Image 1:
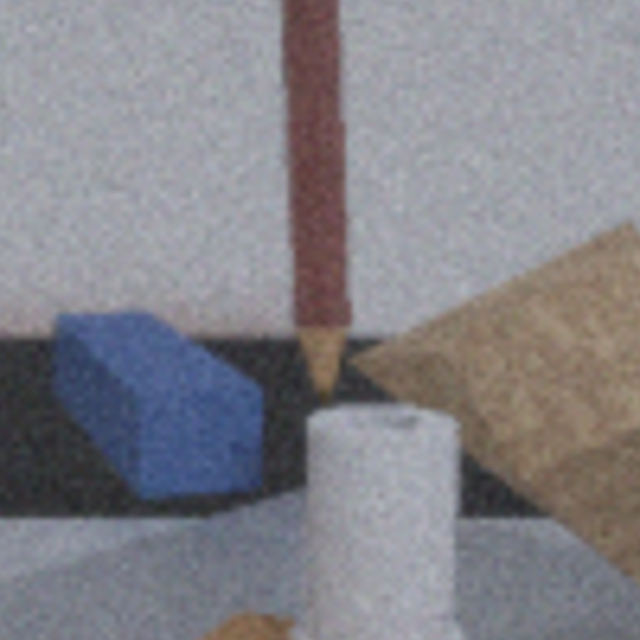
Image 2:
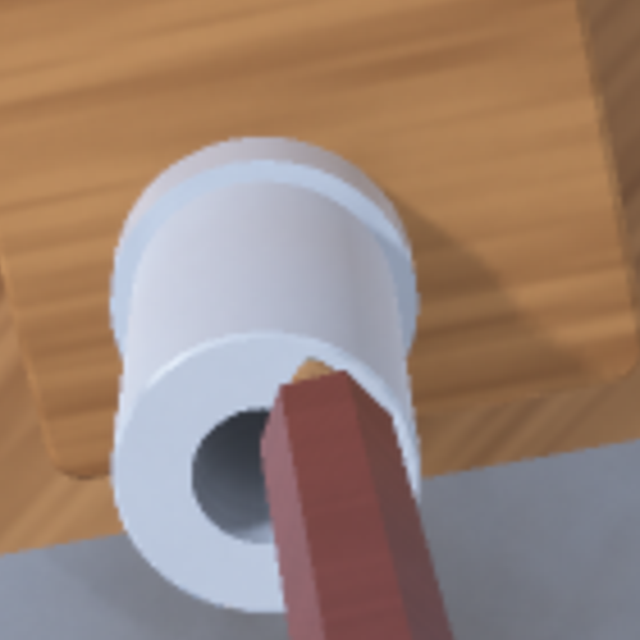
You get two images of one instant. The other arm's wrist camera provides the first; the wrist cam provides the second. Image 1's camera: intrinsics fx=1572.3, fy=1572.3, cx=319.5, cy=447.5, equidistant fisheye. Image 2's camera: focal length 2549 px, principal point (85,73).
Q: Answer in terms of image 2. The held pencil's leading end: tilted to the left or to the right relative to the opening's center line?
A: Left
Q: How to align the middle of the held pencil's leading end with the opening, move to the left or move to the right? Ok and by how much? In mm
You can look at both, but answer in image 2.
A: Left, 3.8 mm
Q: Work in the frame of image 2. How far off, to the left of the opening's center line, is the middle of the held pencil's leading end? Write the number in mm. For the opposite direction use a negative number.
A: -3.8
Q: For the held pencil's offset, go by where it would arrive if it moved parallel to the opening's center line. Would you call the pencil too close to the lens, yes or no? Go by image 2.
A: Yes
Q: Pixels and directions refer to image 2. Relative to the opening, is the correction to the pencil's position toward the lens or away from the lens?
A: Away from the lens
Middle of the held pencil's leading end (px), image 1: (324,404)
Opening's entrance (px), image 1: (383,421)
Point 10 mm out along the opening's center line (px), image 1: (384,360)
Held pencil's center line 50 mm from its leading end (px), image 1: (312,82)
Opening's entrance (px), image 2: (265,476)
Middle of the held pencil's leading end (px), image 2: (311,361)
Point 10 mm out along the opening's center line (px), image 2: (266,534)
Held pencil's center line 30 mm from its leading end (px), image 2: (349,543)
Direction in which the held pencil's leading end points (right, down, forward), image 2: [0.00, -0.29, 0.96]
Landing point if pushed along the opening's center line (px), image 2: (309,339)
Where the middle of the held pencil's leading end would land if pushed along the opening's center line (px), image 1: (324,432)
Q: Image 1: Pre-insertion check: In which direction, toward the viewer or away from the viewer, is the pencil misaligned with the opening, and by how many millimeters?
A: Toward the viewer, 8.0 mm
